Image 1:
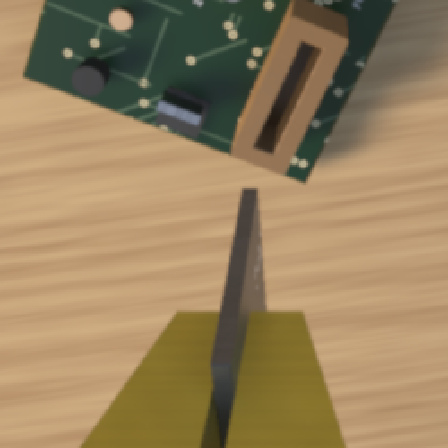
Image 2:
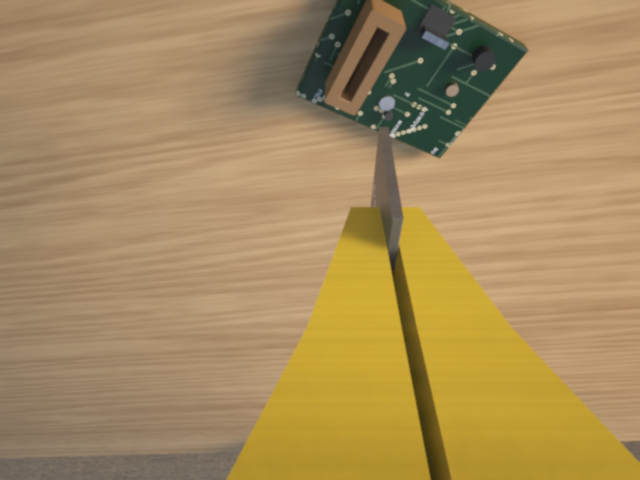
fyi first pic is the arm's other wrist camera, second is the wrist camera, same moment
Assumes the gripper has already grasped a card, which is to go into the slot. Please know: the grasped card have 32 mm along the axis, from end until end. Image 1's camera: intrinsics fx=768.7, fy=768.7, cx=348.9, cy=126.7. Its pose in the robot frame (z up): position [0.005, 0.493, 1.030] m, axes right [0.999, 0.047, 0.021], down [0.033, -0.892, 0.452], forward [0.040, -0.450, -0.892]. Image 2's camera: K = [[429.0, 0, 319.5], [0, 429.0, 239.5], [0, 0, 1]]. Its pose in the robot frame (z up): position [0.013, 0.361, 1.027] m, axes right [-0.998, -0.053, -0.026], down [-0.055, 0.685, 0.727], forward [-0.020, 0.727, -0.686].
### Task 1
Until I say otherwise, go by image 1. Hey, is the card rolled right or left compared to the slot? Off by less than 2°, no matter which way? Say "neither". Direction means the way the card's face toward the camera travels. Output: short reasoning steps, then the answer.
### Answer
Across its leading end, its midline runs from [248, 257] to [263, 257]
Matched to the slot, that would run from [248, 255] to [262, 260]
So it's rolled about 25° left
Final answer: Left
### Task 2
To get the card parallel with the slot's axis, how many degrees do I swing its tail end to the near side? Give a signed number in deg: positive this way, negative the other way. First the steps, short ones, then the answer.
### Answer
Leading end at [255, 257]
10 mm back along its center line: [249, 305]
If it were straight, that would be at [249, 303]
The difference has a component of 2.0 px to the far side
At about 5.98 px/mm, that's 2.0 / 5.98 = 0.3 mm
Its tail end leans asin(0.3 / 10) = 2° that way, so its leading end points to the near side
Final answer: 2
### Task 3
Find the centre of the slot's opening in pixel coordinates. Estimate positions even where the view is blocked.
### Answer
[287, 99]
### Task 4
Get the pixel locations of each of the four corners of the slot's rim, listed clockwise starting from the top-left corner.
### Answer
[302, 41], [322, 49], [273, 154], [254, 147]
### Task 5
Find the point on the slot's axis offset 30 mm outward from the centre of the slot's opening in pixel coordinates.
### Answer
[278, 172]
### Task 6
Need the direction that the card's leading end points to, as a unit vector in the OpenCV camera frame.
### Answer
[-0.02, -0.48, 0.88]
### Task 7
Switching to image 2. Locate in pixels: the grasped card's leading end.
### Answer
[378, 169]
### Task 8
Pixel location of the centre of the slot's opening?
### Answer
[362, 67]
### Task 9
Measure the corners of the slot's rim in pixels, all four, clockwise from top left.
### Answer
[377, 27], [389, 33], [350, 102], [339, 97]
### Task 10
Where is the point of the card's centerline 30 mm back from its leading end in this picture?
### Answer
[389, 257]
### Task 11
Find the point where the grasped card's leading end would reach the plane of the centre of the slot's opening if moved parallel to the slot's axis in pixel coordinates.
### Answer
[367, 69]
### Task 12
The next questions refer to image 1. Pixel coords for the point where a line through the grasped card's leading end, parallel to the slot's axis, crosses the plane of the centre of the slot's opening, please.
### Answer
[279, 97]
